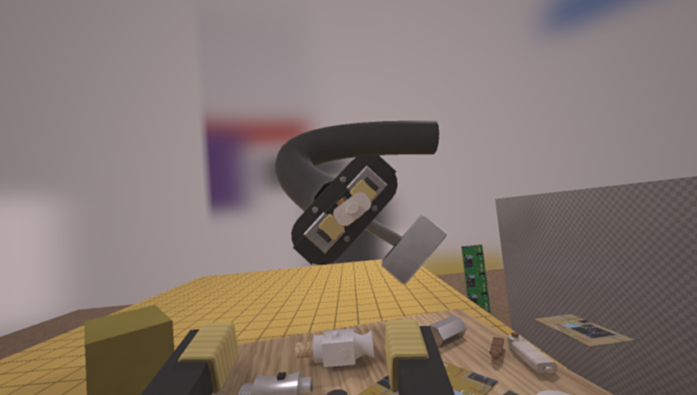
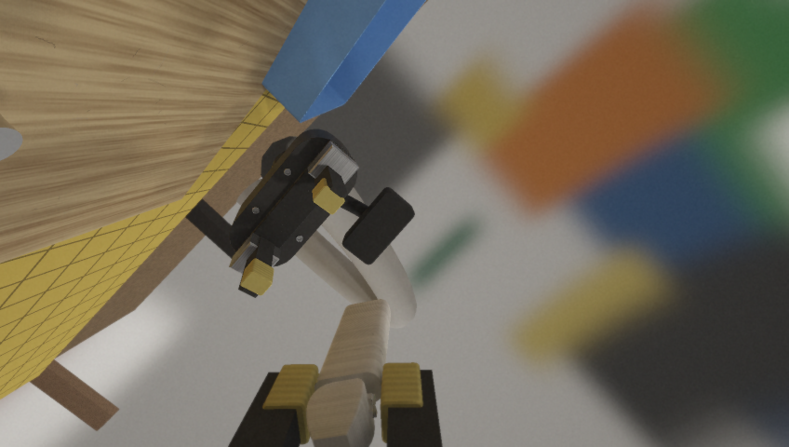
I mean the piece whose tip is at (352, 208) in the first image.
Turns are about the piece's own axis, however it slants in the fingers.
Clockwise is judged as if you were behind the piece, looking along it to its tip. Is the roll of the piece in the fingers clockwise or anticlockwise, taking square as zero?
Anticlockwise

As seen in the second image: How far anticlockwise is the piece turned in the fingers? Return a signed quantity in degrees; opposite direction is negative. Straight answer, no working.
+11

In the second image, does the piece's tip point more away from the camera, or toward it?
Away
